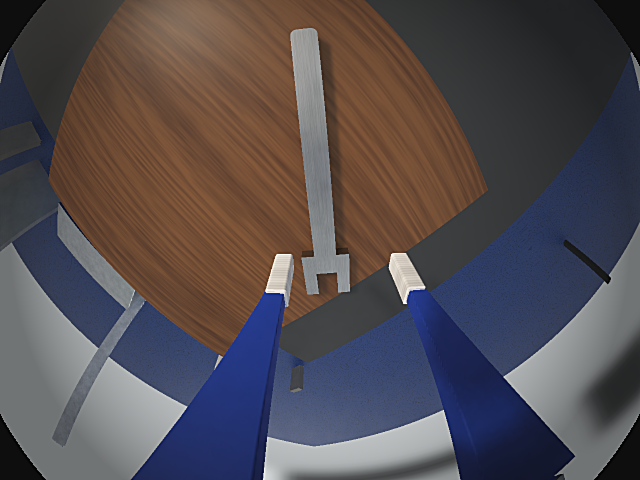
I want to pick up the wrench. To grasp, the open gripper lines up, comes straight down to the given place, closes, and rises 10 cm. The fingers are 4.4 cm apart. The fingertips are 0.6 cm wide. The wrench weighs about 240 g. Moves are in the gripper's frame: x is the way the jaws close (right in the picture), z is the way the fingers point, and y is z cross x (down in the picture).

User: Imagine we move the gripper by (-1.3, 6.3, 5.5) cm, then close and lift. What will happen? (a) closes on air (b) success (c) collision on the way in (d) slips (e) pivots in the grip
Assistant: c

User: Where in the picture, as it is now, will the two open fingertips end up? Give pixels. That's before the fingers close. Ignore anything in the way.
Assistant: (289, 288) and (343, 287)
